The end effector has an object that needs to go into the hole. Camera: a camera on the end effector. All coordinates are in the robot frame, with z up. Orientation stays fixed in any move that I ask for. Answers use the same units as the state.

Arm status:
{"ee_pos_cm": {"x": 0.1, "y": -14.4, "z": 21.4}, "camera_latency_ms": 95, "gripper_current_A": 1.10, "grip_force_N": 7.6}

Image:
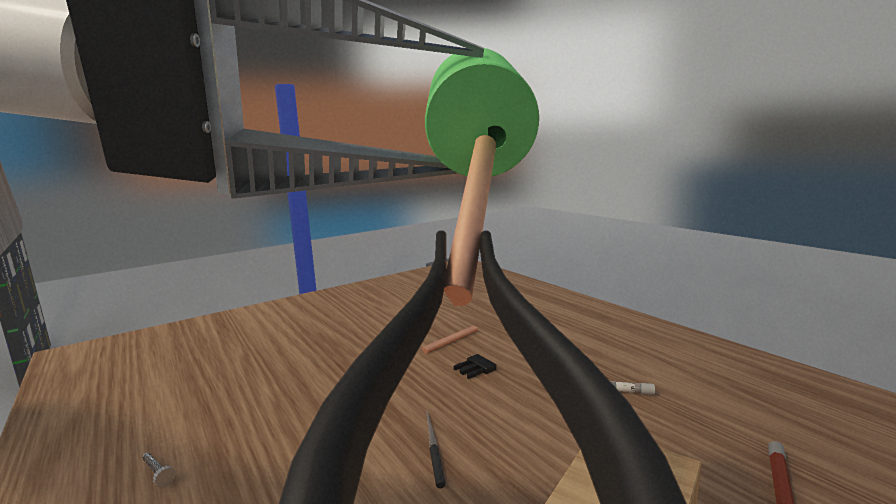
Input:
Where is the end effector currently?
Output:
{"x": 0.1, "y": -14.4, "z": 21.4}

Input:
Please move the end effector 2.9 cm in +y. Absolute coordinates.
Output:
{"x": 0.1, "y": -11.5, "z": 21.4}
